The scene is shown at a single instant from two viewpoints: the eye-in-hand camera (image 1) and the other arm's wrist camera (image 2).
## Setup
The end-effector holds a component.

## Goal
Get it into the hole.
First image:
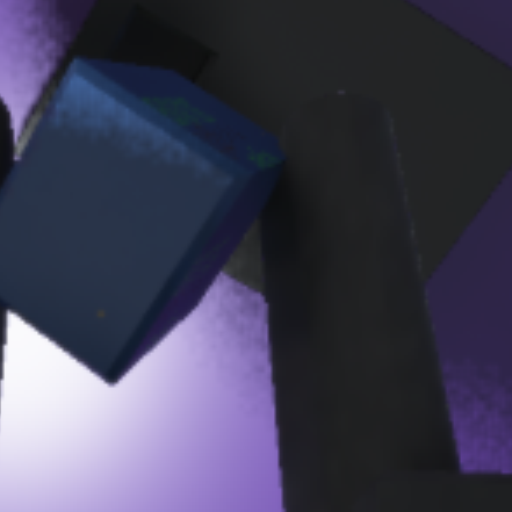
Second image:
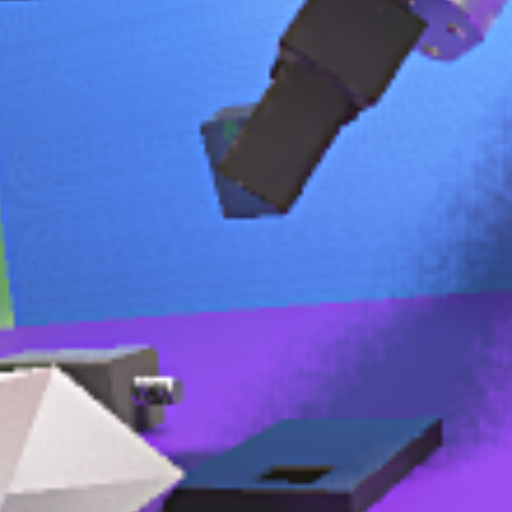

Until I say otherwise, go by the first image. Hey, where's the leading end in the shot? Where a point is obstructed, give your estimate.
(186, 190)
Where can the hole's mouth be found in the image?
(146, 81)
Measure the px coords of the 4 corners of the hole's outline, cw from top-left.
(137, 11), (211, 56), (155, 148), (82, 105)
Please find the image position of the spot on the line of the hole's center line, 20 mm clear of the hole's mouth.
(150, 98)
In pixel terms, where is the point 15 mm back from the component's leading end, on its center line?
(142, 207)
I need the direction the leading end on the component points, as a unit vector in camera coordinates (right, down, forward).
[0.31, -0.14, 0.94]
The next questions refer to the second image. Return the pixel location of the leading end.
(264, 208)
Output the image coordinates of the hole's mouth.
(291, 473)
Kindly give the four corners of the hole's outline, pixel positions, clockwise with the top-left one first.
(249, 481), (273, 466), (333, 466), (311, 482)
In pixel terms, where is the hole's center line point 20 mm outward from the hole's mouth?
(283, 401)
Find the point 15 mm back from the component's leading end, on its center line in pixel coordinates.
(251, 155)
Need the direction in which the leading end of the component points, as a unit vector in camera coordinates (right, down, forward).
[0.21, 0.88, 0.43]
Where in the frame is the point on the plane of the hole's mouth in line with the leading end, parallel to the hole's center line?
(295, 471)
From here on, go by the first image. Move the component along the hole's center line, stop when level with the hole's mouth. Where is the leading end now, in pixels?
(158, 87)
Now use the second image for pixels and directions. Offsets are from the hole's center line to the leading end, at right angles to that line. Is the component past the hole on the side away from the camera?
Yes
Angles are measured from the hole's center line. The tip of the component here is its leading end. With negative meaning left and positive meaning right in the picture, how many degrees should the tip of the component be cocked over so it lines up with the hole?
-7°
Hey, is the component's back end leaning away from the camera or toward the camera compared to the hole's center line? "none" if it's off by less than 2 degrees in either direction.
Toward
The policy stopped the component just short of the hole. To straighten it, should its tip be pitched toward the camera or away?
Its tip should be pitched toward the camera.
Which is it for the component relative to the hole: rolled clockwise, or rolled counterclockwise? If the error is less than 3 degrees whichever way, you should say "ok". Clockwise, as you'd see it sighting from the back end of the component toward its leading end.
ok
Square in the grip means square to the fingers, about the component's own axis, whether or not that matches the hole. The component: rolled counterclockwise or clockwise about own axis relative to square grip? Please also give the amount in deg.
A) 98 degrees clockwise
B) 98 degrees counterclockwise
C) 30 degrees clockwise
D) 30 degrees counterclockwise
C
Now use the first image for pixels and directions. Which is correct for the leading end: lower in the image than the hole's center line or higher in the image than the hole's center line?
Lower
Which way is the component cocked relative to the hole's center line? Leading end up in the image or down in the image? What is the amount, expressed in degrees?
Down, 8 degrees
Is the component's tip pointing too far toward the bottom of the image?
Yes
